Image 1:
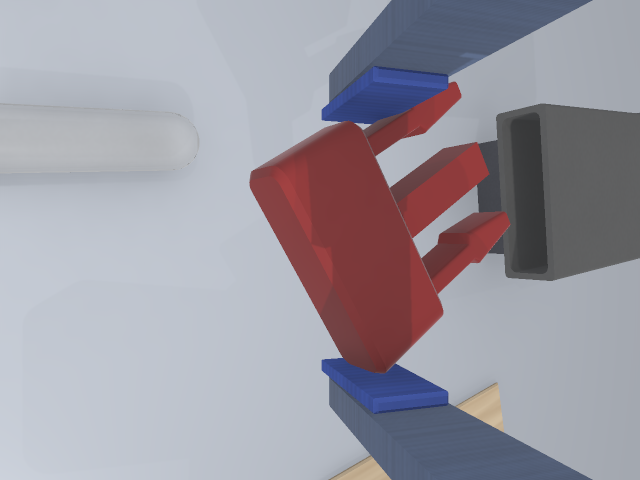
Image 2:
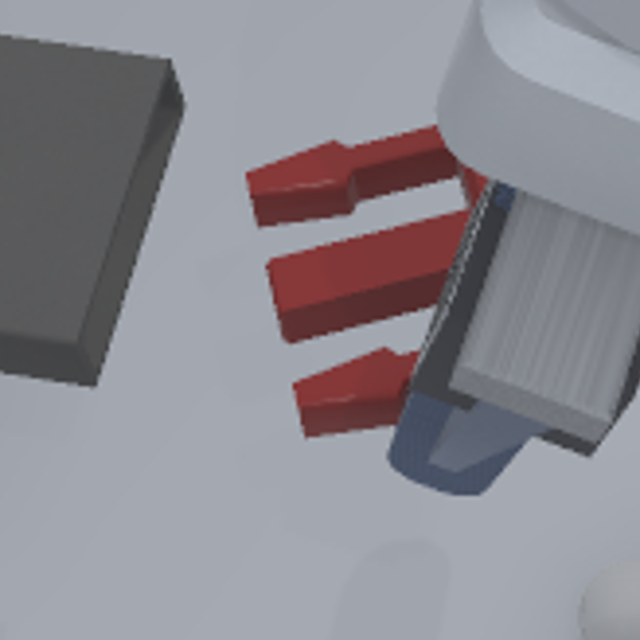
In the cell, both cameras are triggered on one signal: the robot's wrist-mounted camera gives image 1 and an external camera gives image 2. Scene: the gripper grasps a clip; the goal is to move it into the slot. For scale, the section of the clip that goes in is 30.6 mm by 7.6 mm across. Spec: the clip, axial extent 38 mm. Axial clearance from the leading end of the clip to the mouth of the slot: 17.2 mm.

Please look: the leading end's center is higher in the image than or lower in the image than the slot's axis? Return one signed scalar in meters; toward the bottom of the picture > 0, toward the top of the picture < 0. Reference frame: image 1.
-0.0070
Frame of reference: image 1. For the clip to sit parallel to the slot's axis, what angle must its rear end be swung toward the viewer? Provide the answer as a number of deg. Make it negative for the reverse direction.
0
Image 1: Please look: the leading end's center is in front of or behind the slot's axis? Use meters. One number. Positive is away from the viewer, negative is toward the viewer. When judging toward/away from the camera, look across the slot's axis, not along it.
0.0000
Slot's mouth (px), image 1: (524, 194)
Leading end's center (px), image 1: (467, 159)
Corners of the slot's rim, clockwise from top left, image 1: (501, 119), (539, 110), (548, 274), (510, 272)
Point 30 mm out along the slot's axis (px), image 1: (416, 203)
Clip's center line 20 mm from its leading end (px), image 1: (393, 217)
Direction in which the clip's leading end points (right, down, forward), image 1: [0.72, -0.53, 0.46]
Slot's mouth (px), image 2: (133, 220)
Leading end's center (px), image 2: (274, 303)
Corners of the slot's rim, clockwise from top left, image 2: (168, 72), (181, 110), (96, 374), (81, 339)
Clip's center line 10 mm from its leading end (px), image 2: (369, 278)
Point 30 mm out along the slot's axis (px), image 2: (411, 262)
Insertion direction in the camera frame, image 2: [-0.98, -0.12, 0.13]
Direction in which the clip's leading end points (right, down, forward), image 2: [-0.96, 0.22, -0.18]
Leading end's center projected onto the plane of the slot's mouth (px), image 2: (113, 278)
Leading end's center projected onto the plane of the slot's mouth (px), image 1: (524, 159)
